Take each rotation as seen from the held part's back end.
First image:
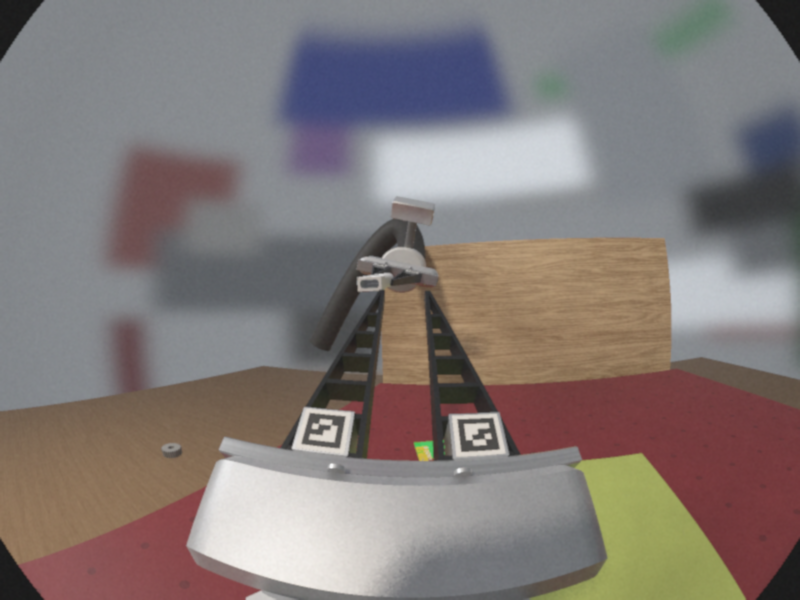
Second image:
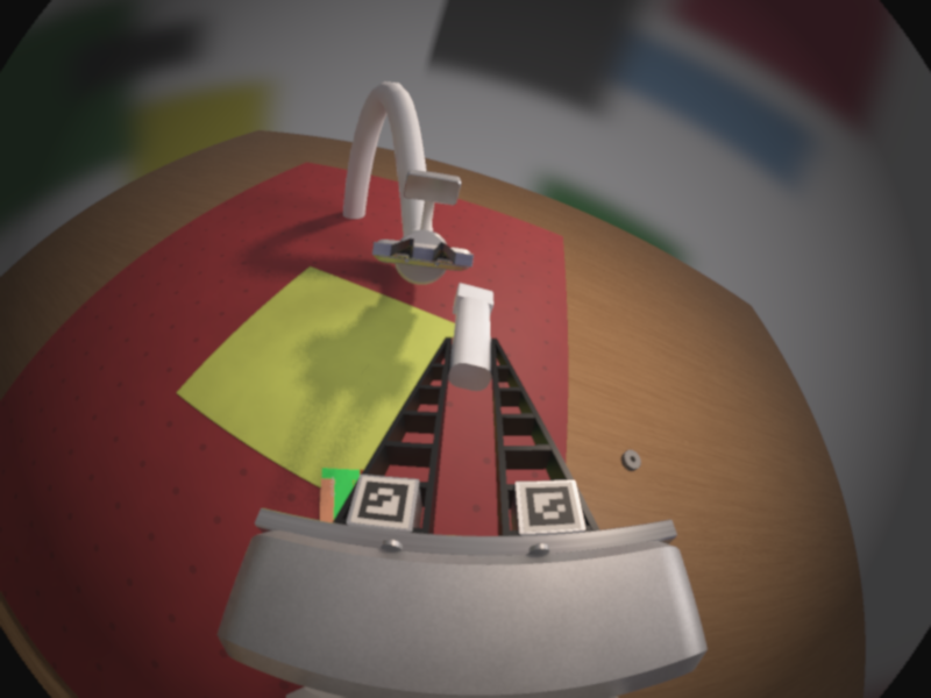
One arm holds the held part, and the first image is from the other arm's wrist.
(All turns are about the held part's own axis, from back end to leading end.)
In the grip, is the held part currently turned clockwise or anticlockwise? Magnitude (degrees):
clockwise, 15°
